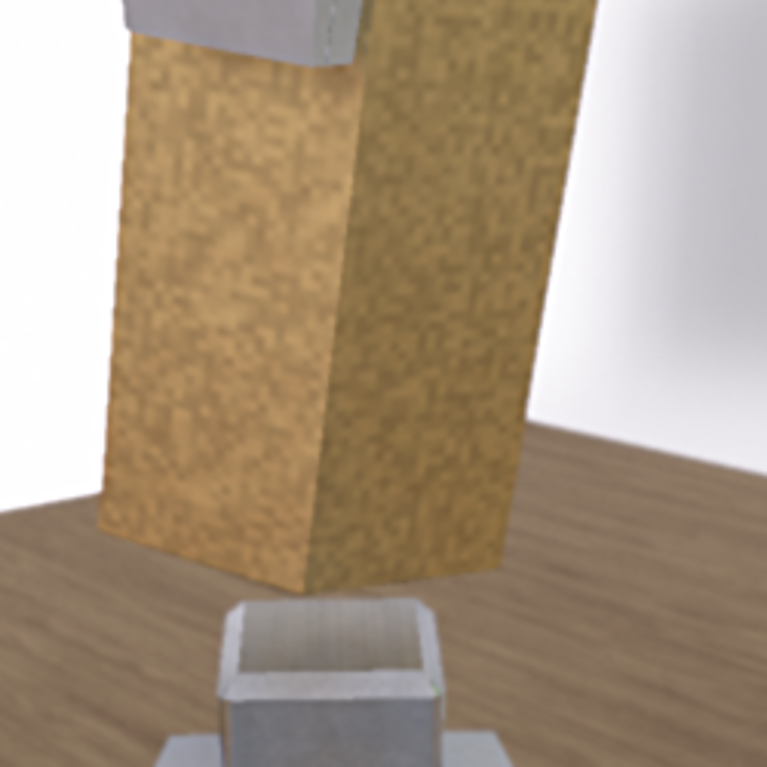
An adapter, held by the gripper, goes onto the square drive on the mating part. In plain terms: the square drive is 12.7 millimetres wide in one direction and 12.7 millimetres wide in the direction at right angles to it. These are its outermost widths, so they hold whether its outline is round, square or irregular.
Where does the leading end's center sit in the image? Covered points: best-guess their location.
(298, 511)

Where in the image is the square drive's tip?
(330, 634)

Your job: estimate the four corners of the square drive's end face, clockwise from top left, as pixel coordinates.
(242, 600), (417, 597), (426, 671), (235, 674)

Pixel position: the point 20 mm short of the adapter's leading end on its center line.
(338, 163)

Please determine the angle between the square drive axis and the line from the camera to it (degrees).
66°

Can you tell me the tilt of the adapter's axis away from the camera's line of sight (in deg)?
70°

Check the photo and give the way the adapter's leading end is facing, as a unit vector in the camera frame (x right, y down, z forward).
[-0.11, 0.89, 0.45]

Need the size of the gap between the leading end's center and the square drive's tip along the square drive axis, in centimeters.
0.61 cm

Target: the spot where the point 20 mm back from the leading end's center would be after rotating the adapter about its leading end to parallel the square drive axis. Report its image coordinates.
(290, 160)

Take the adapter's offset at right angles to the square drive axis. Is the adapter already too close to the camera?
No

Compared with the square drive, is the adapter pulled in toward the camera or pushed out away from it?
Pushed out

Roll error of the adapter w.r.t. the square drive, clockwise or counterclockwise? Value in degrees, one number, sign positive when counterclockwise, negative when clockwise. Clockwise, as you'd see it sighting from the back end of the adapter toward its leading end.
1

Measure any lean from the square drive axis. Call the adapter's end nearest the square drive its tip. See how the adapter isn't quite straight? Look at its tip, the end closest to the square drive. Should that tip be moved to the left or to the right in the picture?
Right

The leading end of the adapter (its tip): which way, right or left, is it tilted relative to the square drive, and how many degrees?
Left, 7°

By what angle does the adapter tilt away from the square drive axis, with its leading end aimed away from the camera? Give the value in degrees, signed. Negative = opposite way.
0
